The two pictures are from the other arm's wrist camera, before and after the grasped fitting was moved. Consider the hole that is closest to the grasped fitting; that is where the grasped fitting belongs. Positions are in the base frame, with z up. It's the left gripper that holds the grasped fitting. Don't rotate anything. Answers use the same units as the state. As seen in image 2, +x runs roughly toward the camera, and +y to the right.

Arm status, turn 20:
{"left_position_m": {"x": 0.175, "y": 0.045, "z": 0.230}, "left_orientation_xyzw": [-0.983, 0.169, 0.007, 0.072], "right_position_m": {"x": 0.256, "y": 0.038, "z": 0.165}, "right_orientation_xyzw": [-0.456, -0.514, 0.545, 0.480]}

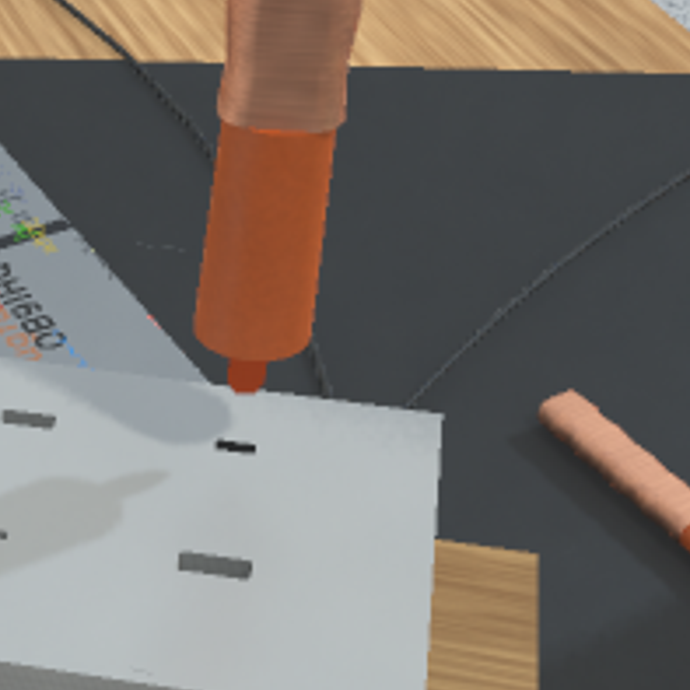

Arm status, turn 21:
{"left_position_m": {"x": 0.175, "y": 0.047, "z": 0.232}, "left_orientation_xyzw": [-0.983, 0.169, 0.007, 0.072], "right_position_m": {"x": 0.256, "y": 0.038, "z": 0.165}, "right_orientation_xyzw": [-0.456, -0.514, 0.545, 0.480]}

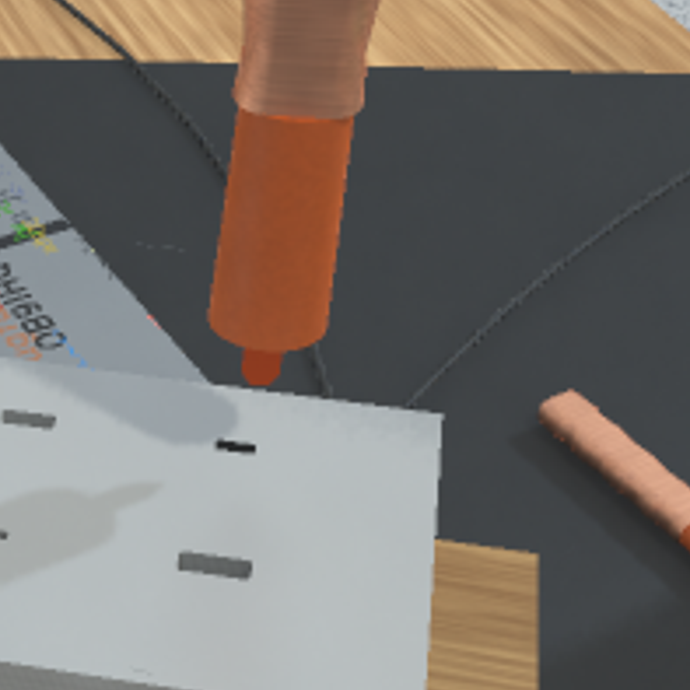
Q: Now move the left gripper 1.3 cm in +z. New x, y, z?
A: {"x": 0.175, "y": 0.047, "z": 0.245}

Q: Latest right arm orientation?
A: [-0.456, -0.514, 0.545, 0.480]

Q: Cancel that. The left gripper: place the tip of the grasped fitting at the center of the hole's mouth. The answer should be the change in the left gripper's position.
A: {"x": 0.000, "y": -0.001, "z": -0.008}

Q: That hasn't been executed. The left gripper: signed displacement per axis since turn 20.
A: {"x": 0.000, "y": 0.002, "z": 0.002}
